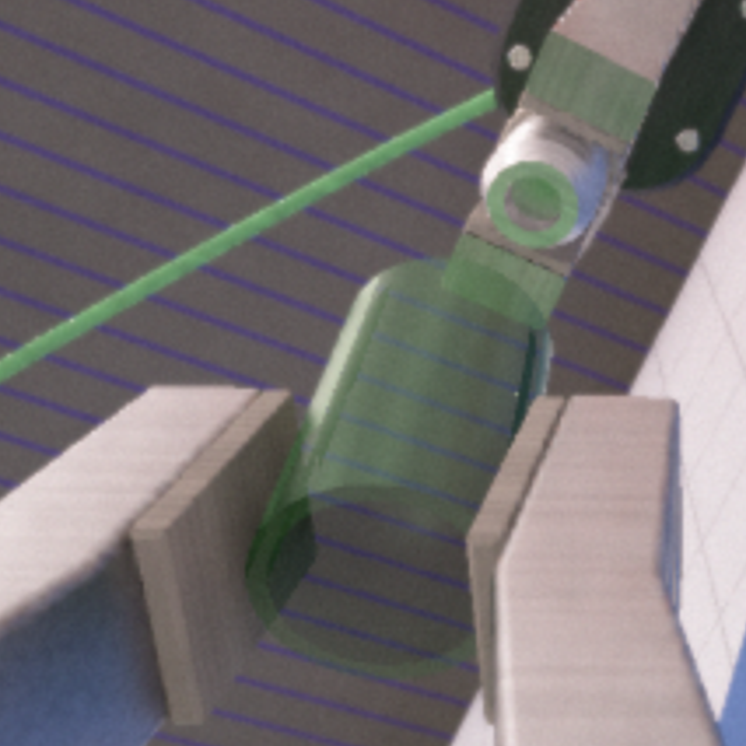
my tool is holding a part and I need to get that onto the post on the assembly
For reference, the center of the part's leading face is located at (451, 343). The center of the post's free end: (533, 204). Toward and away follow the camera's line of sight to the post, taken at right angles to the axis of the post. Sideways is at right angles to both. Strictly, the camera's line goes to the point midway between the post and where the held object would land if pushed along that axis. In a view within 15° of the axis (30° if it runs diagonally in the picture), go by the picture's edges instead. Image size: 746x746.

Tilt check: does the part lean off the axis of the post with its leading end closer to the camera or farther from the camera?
closer
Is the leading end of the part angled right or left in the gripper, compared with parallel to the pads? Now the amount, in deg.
5.7° left
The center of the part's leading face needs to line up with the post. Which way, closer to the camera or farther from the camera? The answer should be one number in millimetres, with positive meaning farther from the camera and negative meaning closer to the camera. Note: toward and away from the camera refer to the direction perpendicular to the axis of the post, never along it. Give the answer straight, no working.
3.5
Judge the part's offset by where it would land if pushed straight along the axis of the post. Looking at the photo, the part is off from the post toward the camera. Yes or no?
Yes
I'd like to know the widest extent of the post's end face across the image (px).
94
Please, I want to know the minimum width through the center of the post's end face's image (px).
84
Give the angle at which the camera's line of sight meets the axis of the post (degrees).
20.1
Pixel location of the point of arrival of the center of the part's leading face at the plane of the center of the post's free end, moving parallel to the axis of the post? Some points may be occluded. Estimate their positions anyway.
(545, 183)
